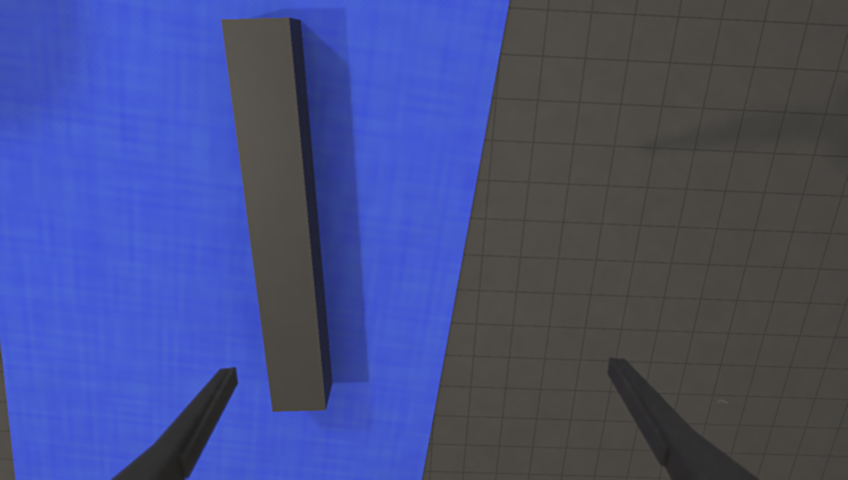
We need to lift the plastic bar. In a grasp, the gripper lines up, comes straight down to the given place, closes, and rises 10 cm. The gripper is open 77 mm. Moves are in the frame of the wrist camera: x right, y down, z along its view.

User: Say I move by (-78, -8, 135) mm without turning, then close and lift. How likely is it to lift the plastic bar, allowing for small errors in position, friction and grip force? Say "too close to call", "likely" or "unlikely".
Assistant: likely
